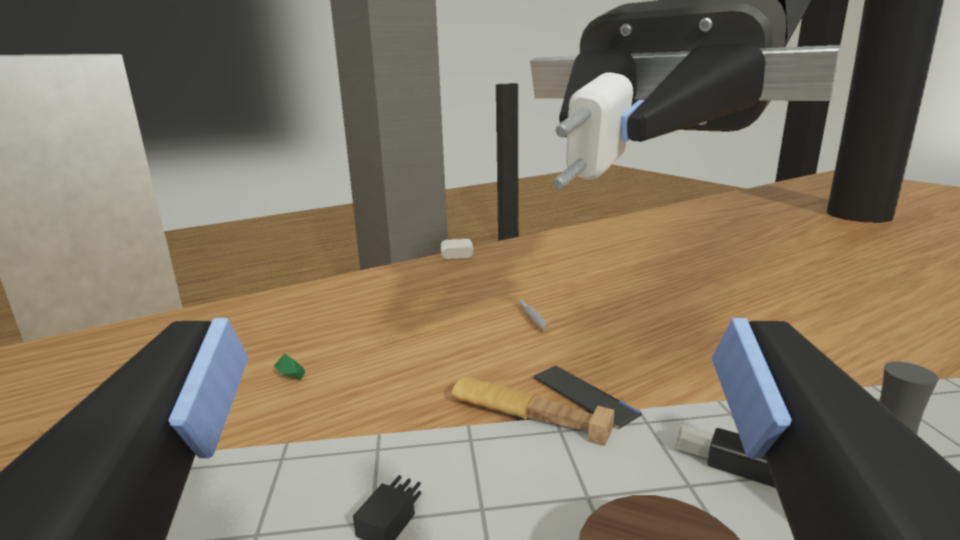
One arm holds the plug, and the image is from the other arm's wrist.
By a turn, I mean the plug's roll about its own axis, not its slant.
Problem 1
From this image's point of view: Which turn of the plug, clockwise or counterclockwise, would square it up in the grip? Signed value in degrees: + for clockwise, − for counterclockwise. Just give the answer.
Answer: -9.7
